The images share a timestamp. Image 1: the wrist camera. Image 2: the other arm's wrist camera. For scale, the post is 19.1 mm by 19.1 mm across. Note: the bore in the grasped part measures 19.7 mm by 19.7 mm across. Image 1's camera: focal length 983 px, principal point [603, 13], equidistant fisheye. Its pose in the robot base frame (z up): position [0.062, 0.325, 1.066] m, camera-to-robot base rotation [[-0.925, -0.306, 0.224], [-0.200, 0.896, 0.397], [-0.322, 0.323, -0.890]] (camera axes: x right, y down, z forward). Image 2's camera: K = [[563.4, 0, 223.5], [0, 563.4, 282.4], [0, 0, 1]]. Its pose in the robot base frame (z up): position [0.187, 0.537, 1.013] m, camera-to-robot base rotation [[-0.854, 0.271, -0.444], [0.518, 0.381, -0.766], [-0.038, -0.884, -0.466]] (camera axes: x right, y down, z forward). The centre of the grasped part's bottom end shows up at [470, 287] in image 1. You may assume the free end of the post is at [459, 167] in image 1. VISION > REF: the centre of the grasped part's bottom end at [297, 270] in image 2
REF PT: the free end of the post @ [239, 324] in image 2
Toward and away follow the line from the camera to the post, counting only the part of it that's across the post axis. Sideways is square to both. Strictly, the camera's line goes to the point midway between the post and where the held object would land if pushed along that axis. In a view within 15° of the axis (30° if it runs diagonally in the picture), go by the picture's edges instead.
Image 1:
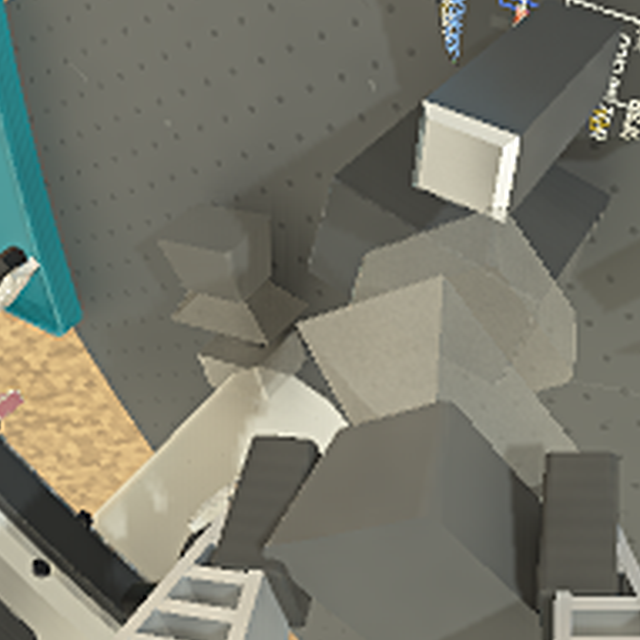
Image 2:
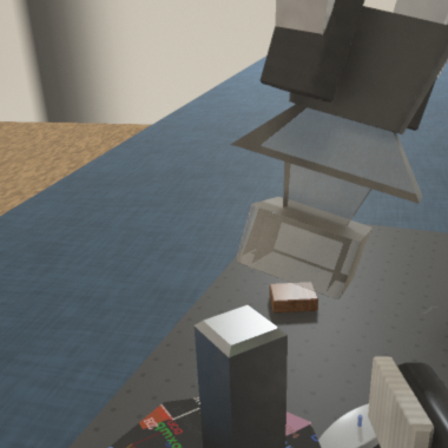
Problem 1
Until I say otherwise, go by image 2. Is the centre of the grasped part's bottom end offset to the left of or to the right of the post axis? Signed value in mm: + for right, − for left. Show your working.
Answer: Leading end at [297, 270], post at [239, 324]
Gap along the axis ≈ 17.4 mm
Pushed straight on, it lands at [296, 326]
Its miss has a component of 56.3 px right
Scale that way ≈ 3.61 px/mm
Offset = 56.3 / 3.61 = 15.6 mm
Final answer: 15.6
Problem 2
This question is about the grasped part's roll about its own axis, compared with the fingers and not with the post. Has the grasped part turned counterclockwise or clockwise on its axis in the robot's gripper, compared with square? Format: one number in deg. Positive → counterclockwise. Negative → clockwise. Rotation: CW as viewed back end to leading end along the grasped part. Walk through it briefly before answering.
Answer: Across its leading end, its midline runs from [249, 252] to [347, 288]
Square in the fingers, that would run from [260, 250] to [338, 291]
So it's rolled about 25° counterclockwise
Final answer: 25
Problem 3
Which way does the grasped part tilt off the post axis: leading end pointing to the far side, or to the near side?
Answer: near side
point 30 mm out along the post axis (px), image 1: [374, 253]
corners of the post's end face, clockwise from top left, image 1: [426, 118], [503, 147], [490, 216], [417, 186]
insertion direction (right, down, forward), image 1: [0.32, -0.32, 0.89]
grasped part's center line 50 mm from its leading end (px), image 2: [362, 73]
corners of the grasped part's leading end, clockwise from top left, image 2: [233, 261], [264, 245], [354, 277], [338, 301]
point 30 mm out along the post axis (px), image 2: [236, 224]
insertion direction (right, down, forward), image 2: [0.04, 0.88, 0.47]
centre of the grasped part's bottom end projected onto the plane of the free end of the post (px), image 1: [511, 235]
